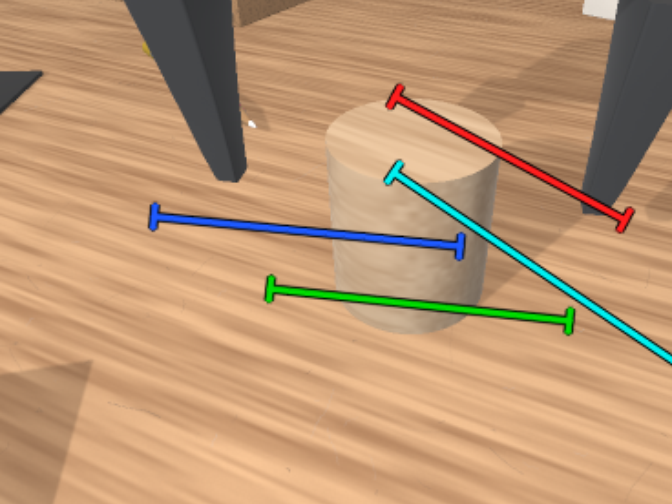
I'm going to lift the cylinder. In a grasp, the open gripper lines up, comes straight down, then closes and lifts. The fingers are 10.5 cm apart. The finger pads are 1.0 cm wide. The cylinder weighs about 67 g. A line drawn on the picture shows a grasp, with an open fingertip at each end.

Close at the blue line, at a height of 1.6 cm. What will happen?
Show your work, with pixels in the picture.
Open fingertips: [154, 216] and [460, 246]
Way in: a finger hits the cylinder at [486, 136].
Answer: A finger hits the cylinder on the way in.
